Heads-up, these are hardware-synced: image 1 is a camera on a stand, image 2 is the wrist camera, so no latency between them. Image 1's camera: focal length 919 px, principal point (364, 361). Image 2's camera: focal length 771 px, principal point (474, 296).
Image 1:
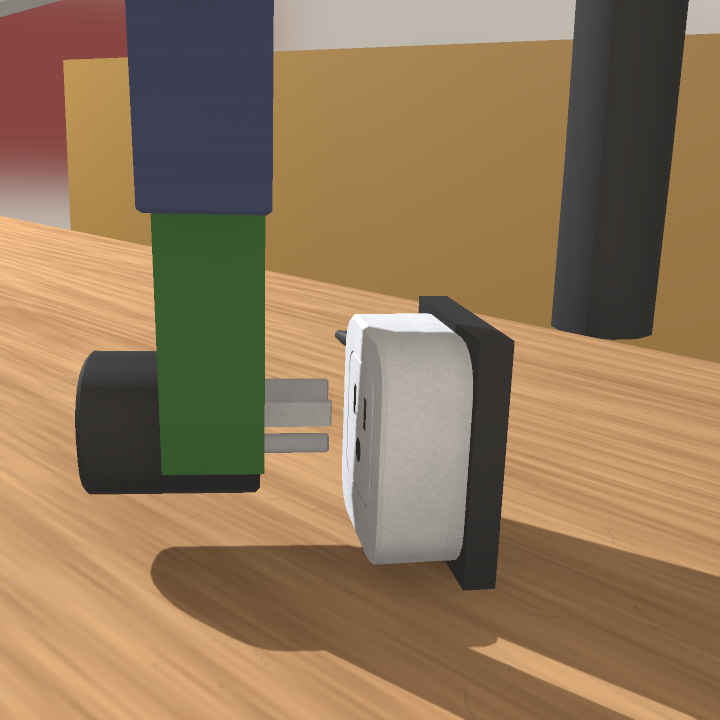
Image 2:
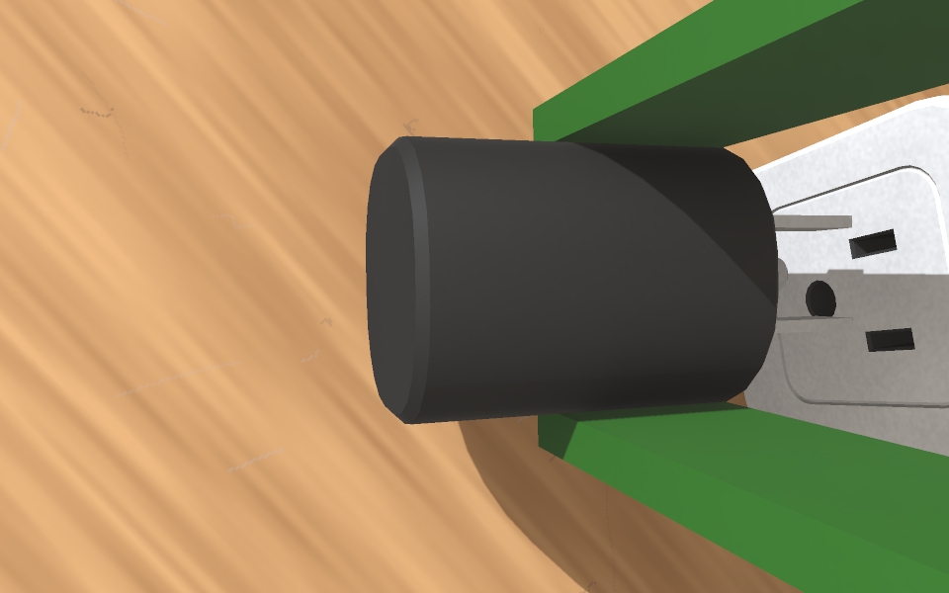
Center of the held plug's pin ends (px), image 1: (329, 421)
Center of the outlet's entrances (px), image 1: (358, 426)
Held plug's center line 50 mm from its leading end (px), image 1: (119, 422)
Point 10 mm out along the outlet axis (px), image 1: (317, 427)
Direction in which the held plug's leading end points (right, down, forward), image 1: [0.99, 0.00, 0.11]
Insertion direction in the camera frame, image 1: [0.98, -0.01, 0.19]
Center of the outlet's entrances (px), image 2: (851, 296)
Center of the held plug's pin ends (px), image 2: (808, 273)
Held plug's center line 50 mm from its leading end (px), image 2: (448, 280)
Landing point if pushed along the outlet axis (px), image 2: (848, 268)
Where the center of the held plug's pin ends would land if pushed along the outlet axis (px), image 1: (356, 420)
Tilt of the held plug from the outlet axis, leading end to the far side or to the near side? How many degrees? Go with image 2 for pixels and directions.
0 deg
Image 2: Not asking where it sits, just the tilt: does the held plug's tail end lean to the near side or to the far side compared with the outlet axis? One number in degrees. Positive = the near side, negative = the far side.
0
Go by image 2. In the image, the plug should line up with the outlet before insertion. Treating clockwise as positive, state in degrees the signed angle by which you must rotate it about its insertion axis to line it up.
-7°
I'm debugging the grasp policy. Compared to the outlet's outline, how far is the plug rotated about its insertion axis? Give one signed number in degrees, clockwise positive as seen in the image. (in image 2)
7°
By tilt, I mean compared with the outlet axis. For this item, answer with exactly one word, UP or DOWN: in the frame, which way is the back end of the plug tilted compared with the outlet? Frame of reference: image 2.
UP
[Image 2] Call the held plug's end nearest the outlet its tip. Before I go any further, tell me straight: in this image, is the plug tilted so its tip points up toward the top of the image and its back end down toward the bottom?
No
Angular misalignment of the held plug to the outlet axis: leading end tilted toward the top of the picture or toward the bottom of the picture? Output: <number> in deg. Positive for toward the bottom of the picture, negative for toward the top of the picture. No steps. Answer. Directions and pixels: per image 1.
1
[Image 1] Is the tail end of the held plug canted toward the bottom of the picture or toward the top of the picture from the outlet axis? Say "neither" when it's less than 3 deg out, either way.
neither
